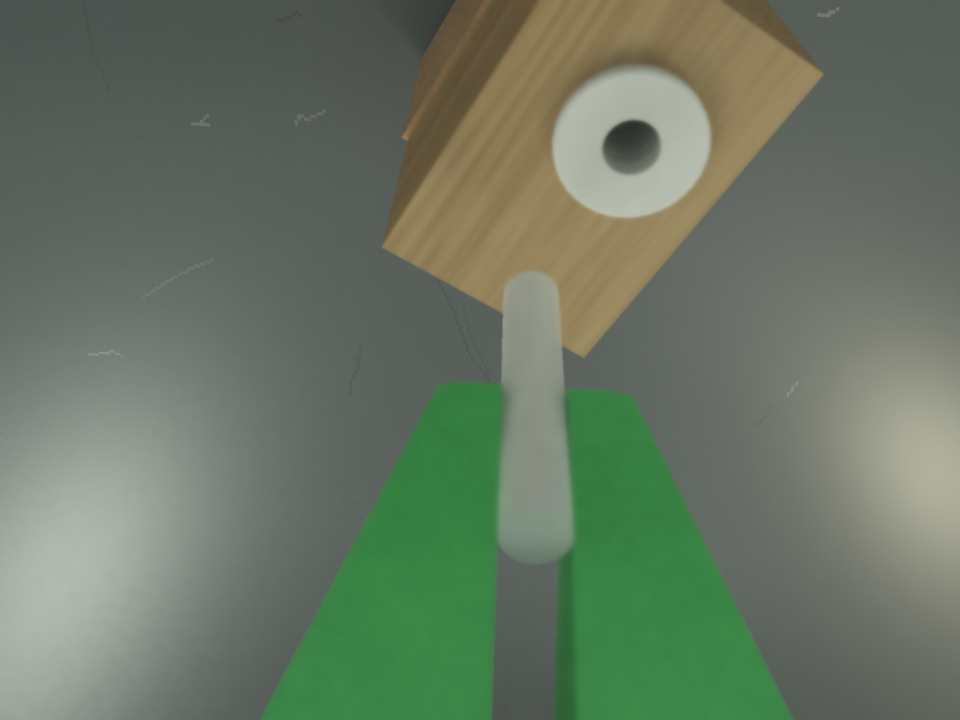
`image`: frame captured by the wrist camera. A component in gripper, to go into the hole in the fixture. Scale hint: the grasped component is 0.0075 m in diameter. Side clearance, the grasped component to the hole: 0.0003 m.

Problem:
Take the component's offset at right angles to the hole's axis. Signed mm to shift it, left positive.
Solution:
-15.9 mm
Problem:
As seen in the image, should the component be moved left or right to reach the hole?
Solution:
Right
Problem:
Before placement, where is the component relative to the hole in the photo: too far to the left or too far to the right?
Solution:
It's too far to the left.
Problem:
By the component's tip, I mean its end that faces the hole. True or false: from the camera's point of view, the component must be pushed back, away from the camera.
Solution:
False
